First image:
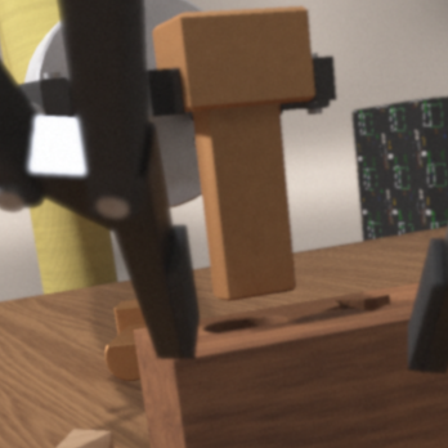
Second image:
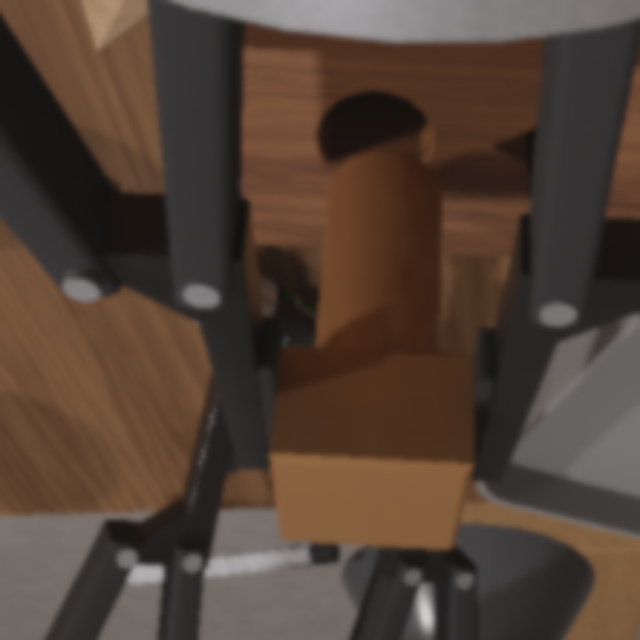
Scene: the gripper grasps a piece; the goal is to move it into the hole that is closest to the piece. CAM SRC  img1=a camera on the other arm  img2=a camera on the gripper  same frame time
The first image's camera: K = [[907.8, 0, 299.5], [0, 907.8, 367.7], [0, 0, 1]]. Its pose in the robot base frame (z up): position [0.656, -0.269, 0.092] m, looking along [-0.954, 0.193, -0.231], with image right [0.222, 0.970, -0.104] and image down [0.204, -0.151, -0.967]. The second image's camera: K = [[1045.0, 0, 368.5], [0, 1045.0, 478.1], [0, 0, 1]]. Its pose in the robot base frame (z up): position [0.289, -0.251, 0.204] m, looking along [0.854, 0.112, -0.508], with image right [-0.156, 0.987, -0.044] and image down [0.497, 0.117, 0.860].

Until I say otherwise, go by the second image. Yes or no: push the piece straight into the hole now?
No. Tilt the piece's rear end 3° toward the camera, pivoting on its tip. Move the piece 2 mm left and 4 mm toward the camera. Then slide it straight in.
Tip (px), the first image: (255, 292)
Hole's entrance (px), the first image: (245, 324)
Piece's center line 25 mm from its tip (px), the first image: (244, 194)
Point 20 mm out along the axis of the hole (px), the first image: (236, 247)
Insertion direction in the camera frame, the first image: [0.10, 0.97, 0.23]
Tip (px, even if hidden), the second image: (385, 189)
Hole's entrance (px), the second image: (375, 140)
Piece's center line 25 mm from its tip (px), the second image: (380, 297)
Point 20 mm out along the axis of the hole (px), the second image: (370, 218)
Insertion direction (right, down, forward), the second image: [0.04, -0.86, 0.51]
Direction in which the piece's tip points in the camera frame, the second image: [0.05, -0.89, 0.46]
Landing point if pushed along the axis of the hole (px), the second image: (387, 158)
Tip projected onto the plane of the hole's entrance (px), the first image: (258, 324)

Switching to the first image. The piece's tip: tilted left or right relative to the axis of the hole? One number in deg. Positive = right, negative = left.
-1
